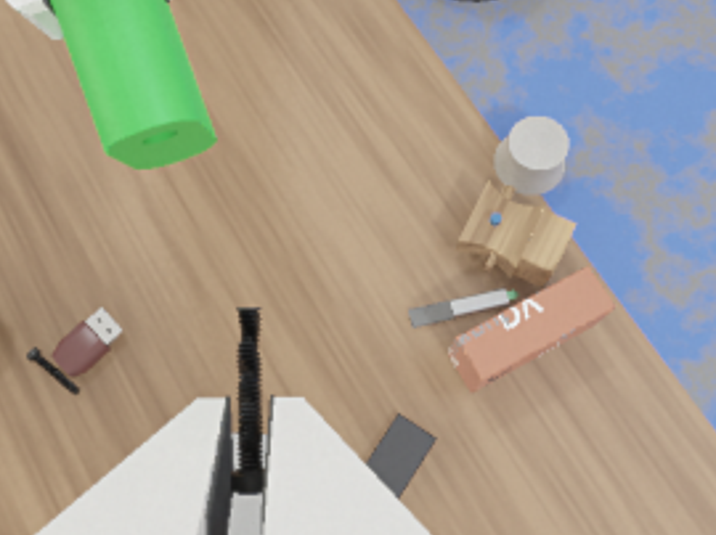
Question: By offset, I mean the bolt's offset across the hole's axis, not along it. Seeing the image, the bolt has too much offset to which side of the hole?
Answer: The right
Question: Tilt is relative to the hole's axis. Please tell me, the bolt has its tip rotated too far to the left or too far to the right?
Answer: Too far to the right.
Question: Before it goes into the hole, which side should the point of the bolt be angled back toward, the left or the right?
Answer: It should be angled back toward the left.
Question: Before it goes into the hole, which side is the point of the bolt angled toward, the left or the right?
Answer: It's angled toward the right.
